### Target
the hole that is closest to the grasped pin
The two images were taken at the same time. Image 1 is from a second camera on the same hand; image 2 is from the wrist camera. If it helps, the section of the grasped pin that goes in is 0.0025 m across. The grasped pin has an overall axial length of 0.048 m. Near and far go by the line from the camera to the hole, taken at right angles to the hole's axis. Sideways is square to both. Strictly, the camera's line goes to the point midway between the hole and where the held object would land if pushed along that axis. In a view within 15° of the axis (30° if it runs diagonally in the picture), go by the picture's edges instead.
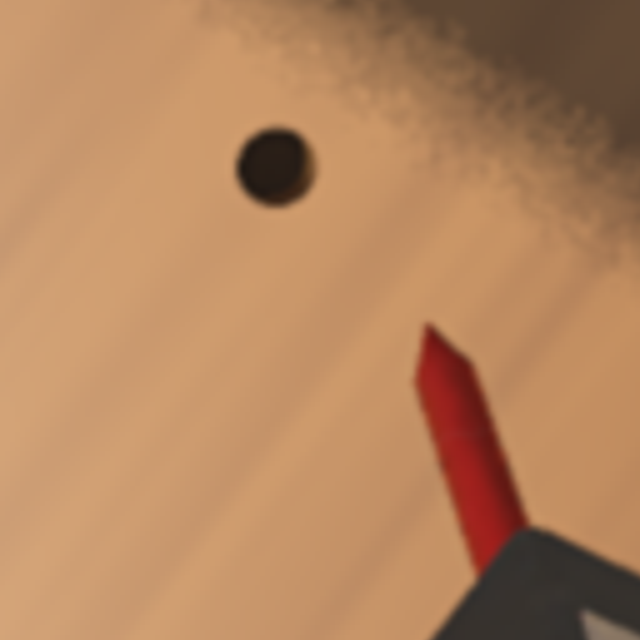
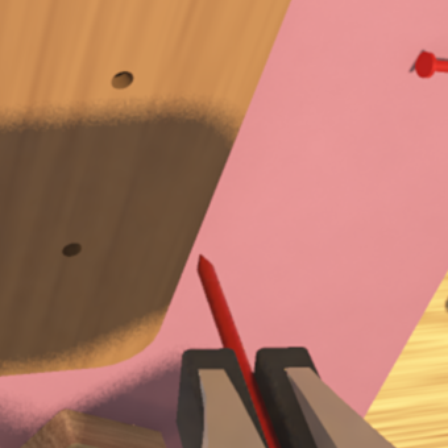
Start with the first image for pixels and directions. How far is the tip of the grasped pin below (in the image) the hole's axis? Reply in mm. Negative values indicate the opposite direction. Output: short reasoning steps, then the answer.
Leading end at [428, 327], hole at [276, 167]
Gap along the axis ≈ 40.2 mm
Pushed straight in, it lands at [274, 164]
Its miss has a component of 2.8 px toward the top of the picture
Scale that way ≈ 20.28 px/mm
Offset = 2.8 / 20.28 = 0.1 mm
Final answer: -0.1

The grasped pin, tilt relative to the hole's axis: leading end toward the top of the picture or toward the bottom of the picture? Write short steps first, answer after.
Leading end at [428, 327]
10 mm back along its center line: [476, 470]
If it were straight, that would be at [478, 379]
The difference has a component of 94.2 px toward the bottom of the picture
At about 26.32 px/mm, that's 94.2 / 26.32 = 3.6 mm
Its rear end leans asin(3.6 / 10) = 21° that way, so its leading end points toward the top of the picture
Final answer: Up

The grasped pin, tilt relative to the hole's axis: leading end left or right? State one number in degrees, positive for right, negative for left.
-1
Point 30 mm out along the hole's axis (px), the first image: [385, 282]
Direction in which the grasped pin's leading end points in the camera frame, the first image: [-0.06, -0.43, 0.90]
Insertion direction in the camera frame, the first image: [-0.06, -0.08, 1.00]
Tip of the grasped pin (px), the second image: [200, 255]
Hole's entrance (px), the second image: [122, 80]
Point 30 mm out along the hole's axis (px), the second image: [177, 205]
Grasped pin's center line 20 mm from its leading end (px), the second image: [228, 333]
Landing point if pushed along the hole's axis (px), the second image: [123, 80]

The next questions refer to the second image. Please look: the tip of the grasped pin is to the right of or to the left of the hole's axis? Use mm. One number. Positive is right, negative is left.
+0.1
